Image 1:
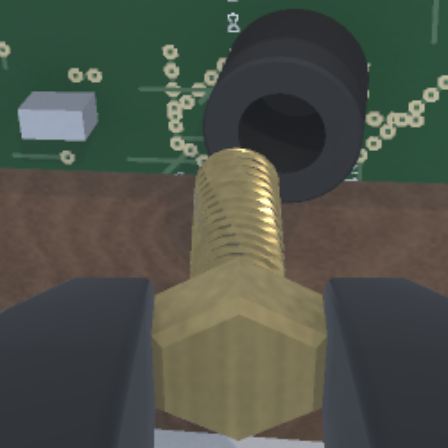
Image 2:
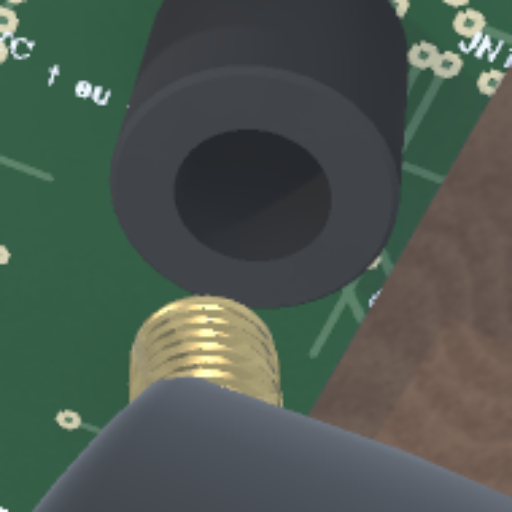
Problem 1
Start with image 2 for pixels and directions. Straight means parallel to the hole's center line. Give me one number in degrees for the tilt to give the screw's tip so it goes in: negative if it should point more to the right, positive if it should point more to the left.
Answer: -7.4°

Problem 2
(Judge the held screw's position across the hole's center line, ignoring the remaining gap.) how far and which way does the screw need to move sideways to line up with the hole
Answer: 1 mm right

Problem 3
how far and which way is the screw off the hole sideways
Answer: 1 mm left

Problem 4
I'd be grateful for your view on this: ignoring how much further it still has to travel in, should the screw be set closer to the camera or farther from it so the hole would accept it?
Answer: closer

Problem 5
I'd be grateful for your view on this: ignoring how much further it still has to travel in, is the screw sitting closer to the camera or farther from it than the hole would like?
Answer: farther

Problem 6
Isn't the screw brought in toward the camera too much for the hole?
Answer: No

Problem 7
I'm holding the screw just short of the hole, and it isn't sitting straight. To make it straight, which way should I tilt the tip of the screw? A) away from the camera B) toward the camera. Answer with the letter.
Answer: B

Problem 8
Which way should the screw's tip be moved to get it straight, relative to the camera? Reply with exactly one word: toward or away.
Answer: toward
